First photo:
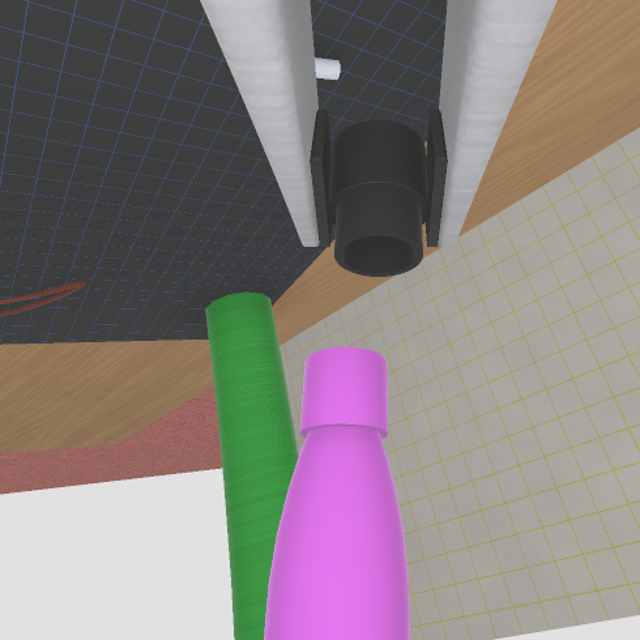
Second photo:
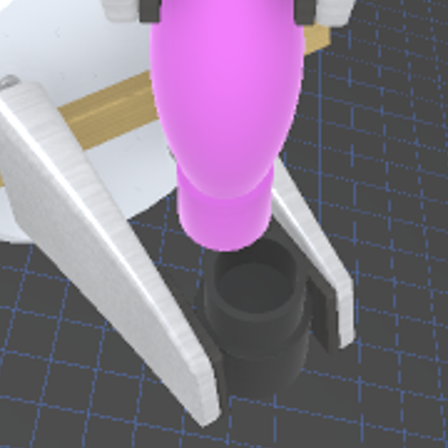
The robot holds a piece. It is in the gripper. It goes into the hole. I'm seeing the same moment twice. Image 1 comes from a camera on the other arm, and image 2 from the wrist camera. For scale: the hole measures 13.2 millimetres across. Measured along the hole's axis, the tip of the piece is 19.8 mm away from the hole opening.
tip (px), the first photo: (346, 360)
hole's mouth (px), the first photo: (378, 255)
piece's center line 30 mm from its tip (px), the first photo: (339, 586)
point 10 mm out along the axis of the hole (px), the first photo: (378, 307)
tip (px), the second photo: (224, 212)
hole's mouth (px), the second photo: (255, 273)
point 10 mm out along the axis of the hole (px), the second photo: (257, 239)
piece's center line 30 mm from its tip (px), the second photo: (226, 72)
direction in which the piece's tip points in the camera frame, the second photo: [-0.02, 0.70, 0.71]
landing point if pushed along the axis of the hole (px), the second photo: (223, 283)
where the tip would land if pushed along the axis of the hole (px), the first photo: (350, 253)
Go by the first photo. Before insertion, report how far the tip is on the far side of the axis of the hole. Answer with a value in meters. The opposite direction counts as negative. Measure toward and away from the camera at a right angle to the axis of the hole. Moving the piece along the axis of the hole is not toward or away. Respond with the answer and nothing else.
-0.001
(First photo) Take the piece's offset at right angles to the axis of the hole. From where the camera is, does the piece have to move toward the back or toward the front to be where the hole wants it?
back
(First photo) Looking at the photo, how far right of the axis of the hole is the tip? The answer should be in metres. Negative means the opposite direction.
-0.005
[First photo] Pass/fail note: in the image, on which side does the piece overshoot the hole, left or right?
Left
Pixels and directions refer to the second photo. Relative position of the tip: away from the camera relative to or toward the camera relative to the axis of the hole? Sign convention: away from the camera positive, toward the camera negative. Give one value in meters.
-0.002
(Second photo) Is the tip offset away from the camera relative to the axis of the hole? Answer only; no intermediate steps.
no
